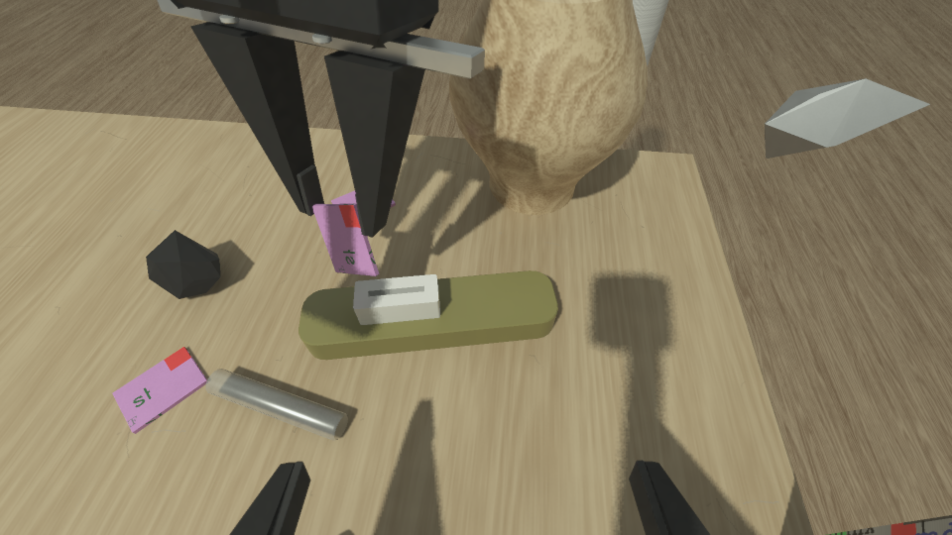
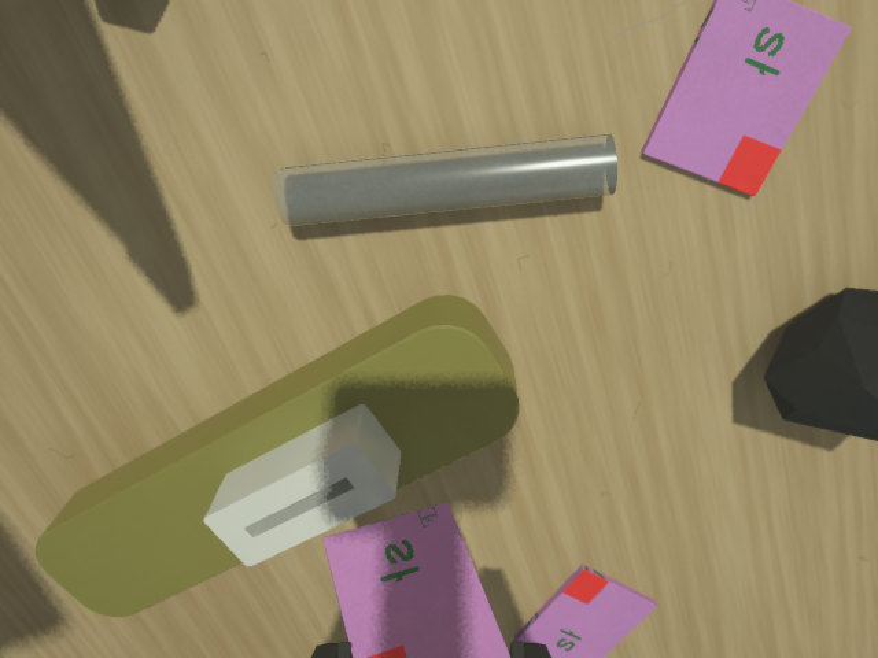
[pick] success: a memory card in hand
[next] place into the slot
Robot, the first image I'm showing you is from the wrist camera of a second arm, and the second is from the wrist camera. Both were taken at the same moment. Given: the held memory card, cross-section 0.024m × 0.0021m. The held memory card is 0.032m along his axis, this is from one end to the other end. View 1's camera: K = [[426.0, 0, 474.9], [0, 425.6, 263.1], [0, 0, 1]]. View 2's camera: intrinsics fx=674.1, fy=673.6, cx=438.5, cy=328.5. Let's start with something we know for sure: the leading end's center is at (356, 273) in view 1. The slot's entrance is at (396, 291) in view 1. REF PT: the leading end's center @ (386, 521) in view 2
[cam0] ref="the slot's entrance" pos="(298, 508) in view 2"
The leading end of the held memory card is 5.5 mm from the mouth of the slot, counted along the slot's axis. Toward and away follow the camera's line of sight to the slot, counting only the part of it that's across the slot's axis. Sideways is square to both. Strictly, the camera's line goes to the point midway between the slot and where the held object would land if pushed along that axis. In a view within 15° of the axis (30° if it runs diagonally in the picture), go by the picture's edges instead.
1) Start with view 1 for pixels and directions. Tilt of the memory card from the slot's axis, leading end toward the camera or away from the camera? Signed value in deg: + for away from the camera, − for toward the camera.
-29.0
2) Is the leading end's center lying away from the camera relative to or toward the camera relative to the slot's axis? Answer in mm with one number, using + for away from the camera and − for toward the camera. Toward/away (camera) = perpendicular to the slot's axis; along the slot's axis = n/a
11.7
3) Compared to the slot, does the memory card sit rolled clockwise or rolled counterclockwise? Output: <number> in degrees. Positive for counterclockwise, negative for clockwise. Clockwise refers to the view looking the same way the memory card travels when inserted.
-31.6
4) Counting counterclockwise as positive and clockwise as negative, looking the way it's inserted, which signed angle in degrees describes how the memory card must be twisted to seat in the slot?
31.6°
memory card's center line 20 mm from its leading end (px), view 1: (342, 231)
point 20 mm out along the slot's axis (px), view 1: (389, 263)
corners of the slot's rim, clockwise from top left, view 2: (243, 527), (346, 477), (354, 488), (252, 537)
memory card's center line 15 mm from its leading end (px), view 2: (411, 597)
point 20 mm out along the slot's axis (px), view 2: (273, 588)
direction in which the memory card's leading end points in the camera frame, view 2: [-0.33, -0.68, 0.65]
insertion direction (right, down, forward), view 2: [0.02, -0.43, 0.90]
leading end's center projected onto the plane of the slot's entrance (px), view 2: (389, 501)
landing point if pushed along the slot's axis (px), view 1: (359, 280)
